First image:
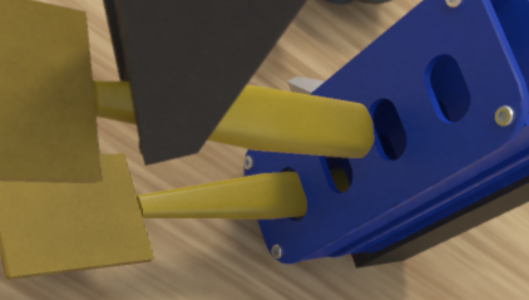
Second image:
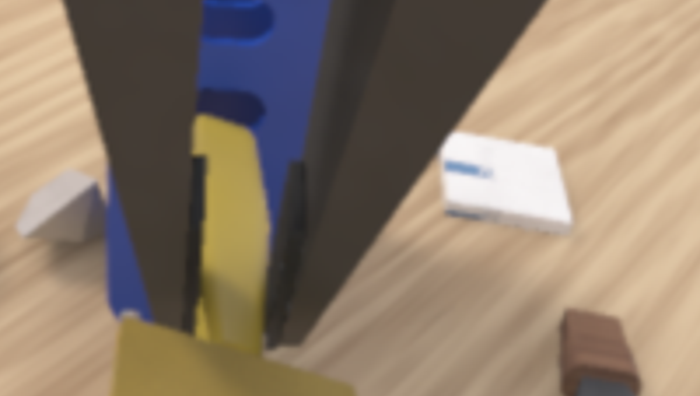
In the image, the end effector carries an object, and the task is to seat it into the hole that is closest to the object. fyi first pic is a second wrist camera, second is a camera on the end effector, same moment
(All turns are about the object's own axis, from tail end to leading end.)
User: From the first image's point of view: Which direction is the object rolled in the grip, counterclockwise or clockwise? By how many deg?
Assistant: 16° clockwise
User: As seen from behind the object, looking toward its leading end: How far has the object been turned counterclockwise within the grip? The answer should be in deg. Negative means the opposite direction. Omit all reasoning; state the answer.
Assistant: -16
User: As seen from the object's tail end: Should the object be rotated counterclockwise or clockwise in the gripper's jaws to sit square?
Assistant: counterclockwise
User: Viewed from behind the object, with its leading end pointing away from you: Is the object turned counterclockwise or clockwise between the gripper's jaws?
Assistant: clockwise
